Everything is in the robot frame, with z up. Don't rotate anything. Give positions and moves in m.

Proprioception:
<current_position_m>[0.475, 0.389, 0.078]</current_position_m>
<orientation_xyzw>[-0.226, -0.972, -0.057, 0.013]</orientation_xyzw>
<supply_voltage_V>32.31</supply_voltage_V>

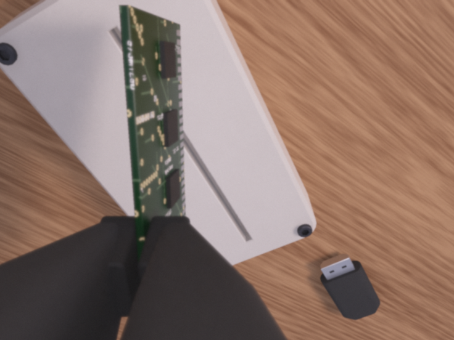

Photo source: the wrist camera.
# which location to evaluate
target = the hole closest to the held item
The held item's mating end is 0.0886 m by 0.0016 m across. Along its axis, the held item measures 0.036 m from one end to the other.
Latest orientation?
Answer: [-0.226, -0.972, -0.057, 0.013]
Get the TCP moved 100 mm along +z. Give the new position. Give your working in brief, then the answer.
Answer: Now at [0.475, 0.389, 0.078]
Move by [0.000, 0.000, 0.100]
x: 0.475 + 0.000 = 0.475
y: 0.389 + 0.000 = 0.389
z: 0.078 + 0.100 = 0.178
So: [0.475, 0.389, 0.178]
